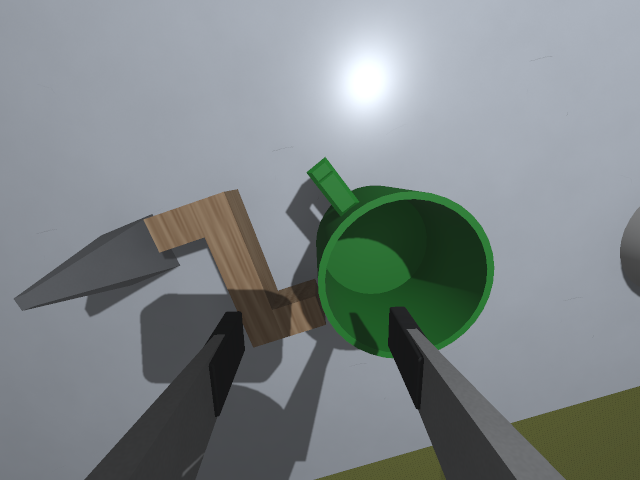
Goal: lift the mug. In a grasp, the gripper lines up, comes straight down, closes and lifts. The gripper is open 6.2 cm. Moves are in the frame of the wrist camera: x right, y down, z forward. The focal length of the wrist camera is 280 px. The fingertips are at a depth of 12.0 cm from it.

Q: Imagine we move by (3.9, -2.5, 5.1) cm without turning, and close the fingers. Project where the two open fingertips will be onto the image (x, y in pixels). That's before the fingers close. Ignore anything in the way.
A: (329, 263) and (431, 260)

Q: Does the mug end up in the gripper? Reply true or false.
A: false
